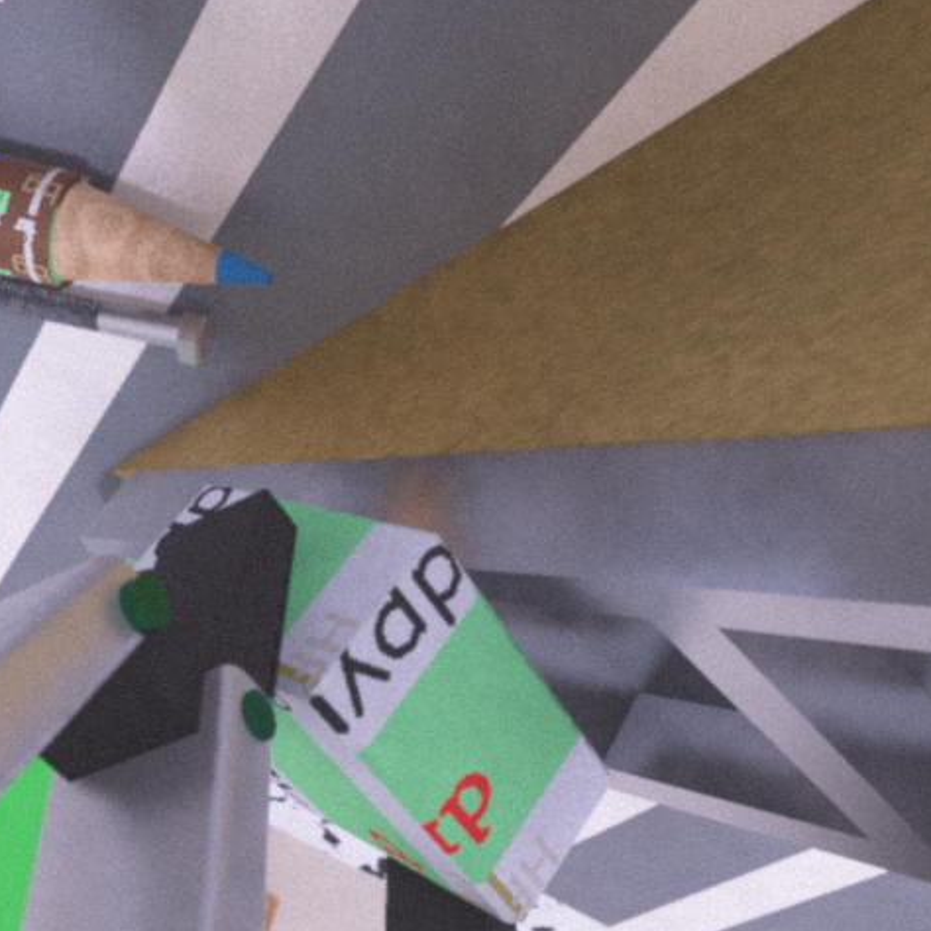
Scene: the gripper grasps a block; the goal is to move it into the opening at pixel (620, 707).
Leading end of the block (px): (406, 621)
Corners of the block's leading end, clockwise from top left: (221, 485), (437, 534), (606, 767), (385, 681)
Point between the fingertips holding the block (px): (347, 666)
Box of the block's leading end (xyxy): [221, 485, 606, 767]
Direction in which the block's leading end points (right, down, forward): [0.58, -0.71, 0.39]
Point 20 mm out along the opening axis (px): (542, 858)
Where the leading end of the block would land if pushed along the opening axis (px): (424, 592)
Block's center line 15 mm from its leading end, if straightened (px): (341, 728)
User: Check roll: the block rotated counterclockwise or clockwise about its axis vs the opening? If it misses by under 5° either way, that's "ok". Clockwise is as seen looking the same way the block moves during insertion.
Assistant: Clockwise
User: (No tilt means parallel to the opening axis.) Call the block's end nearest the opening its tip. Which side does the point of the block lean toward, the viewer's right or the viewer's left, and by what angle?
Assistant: The viewer's right, 5°
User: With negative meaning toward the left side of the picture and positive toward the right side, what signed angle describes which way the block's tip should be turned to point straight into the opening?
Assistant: -5°
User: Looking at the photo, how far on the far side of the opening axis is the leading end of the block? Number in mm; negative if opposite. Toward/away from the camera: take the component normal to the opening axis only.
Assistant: 0
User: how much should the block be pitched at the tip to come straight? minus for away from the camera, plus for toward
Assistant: +3°
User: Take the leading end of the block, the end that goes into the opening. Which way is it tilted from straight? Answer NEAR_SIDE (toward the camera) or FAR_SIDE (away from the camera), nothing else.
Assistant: FAR_SIDE
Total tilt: 6°
